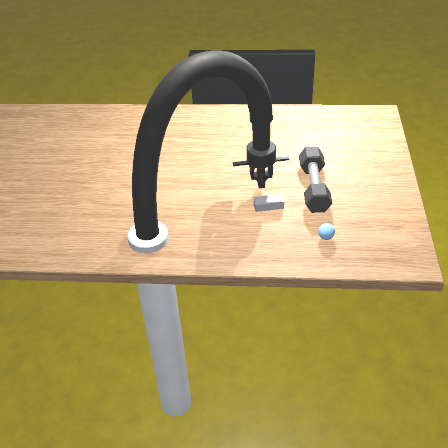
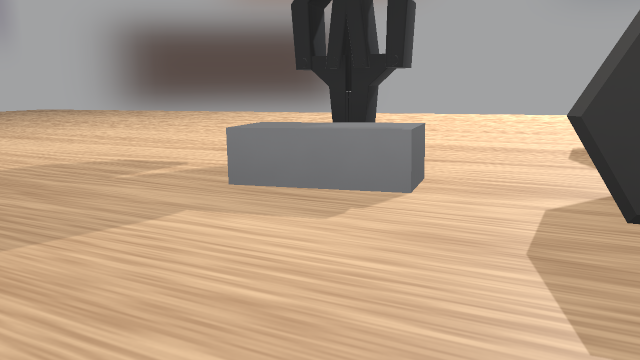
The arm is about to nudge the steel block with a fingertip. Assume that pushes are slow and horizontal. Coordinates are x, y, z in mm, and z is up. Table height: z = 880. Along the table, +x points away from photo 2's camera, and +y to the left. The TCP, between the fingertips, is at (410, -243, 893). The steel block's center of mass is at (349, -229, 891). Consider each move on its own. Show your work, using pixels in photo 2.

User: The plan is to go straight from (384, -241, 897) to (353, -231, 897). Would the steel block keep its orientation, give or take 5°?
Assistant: Center of mass: (327, 153)
Path: (354, 128) to (331, 134)
The line of the push goes through the center of mass.
That leaves almost no lever to turn it.
Answer: Yes.

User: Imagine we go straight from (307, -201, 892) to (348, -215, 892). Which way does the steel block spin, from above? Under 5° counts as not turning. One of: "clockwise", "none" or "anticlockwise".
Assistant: Center of mass: (327, 153)
Path: (234, 168) to (289, 151)
Looking along the push, its line passes 13 mm left of the center of mass.
Pushing on the left turns it clockwise.
Answer: clockwise

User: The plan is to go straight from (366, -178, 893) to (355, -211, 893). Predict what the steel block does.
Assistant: Center of mass: (327, 153)
Path: (201, 144) to (280, 146)
The line of the push goes through the center of mass.
That leaves almost no lever to turn it.
Answer: It slides along with almost no turn.
